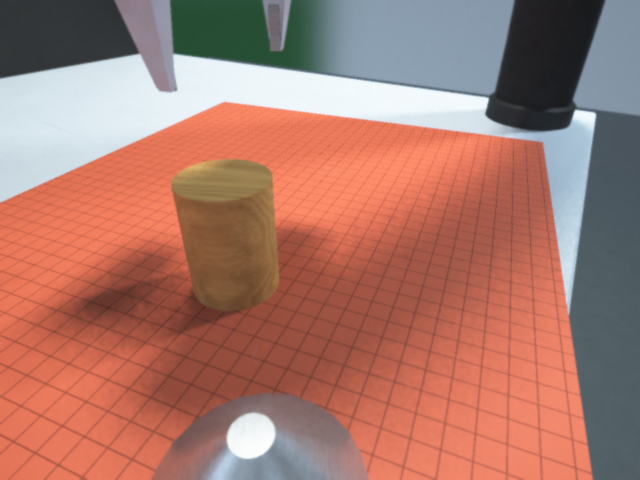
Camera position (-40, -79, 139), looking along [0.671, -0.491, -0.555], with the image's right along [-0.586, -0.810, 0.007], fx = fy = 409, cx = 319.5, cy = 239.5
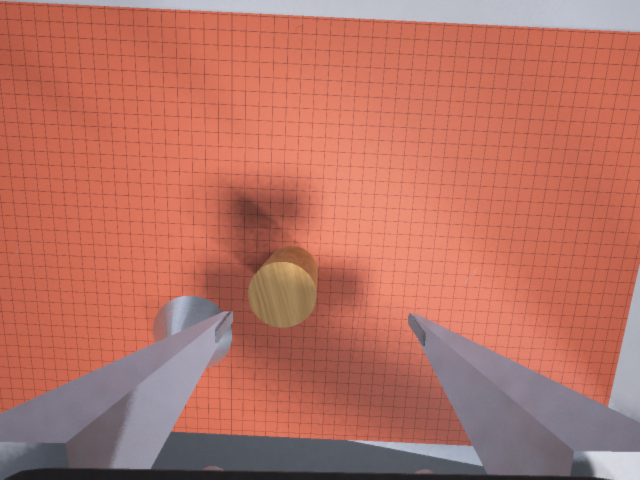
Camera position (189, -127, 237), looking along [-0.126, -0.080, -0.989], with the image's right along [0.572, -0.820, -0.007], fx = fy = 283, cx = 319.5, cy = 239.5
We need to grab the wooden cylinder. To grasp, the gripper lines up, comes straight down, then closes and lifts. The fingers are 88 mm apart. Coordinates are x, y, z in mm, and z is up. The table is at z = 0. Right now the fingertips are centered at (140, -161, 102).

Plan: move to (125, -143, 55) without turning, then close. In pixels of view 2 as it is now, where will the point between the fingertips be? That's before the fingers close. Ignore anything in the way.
(286, 290)

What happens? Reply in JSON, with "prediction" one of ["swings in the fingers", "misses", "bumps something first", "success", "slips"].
{"prediction": "success"}
